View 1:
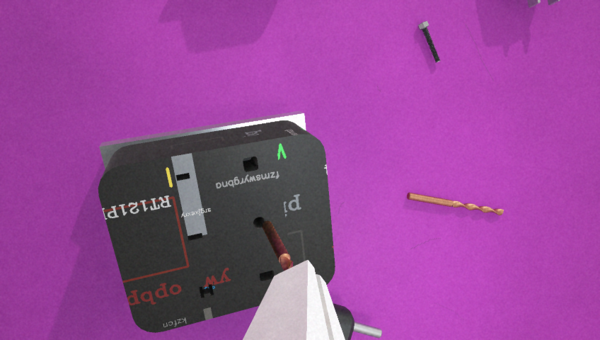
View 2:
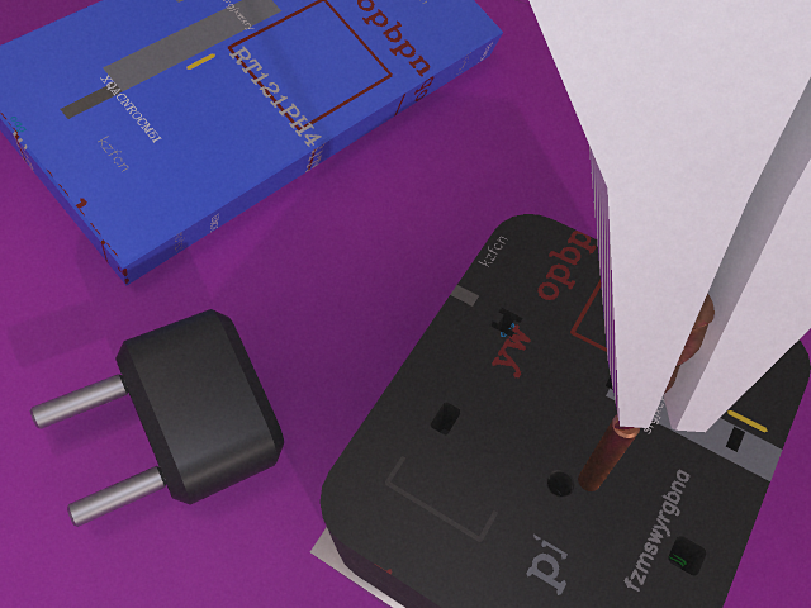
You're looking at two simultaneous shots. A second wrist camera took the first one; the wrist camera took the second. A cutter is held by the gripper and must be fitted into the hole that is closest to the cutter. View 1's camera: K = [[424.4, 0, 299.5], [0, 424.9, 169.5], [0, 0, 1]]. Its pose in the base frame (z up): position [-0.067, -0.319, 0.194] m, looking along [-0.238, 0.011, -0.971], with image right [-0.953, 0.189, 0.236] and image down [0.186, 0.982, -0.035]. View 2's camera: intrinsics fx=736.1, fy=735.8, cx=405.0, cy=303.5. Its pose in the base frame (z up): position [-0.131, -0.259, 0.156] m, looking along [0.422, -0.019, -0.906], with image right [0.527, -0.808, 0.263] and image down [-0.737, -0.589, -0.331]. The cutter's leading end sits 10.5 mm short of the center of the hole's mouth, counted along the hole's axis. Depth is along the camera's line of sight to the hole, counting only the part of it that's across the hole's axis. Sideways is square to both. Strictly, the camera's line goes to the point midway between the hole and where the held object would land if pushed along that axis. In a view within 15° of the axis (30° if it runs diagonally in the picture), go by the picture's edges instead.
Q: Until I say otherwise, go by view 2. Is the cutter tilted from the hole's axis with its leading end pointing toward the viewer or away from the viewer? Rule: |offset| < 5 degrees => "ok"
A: ok
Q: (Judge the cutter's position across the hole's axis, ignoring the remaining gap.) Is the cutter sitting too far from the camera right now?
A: No
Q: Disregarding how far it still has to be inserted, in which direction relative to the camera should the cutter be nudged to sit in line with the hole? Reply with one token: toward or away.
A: away
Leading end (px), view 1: (266, 225)
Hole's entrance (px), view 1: (259, 222)
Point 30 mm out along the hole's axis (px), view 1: (278, 262)
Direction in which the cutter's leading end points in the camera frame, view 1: [-0.28, -0.29, 0.91]
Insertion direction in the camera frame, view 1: [-0.28, -0.29, 0.91]
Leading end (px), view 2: (589, 481)
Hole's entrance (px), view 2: (560, 483)
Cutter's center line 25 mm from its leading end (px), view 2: (627, 422)
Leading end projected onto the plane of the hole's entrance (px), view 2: (576, 499)
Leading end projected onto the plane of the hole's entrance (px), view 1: (260, 213)
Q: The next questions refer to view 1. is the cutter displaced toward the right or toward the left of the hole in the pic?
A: toward the right
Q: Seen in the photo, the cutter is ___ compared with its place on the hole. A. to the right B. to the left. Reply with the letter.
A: A
